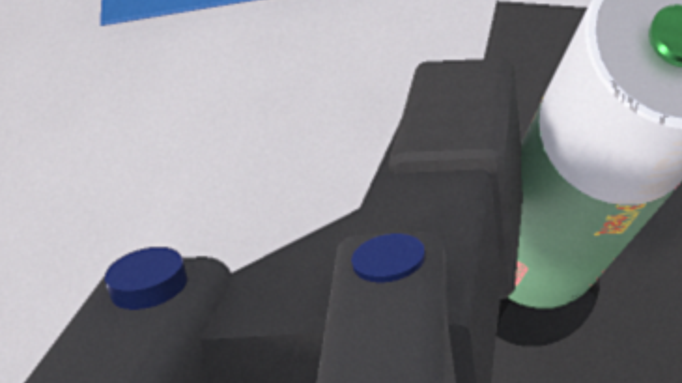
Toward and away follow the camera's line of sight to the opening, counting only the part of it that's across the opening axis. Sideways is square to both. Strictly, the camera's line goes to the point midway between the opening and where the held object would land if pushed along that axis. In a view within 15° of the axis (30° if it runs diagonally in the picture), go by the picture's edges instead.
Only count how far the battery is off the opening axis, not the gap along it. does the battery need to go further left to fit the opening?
yes
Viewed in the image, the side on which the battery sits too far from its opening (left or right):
Right
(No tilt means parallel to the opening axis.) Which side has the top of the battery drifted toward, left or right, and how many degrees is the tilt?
Right, 16°
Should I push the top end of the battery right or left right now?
Left
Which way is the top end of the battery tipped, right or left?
It's tipped right.
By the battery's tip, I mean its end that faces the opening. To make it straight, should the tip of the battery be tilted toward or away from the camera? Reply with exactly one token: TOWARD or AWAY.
TOWARD
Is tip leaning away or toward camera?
away
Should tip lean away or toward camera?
toward
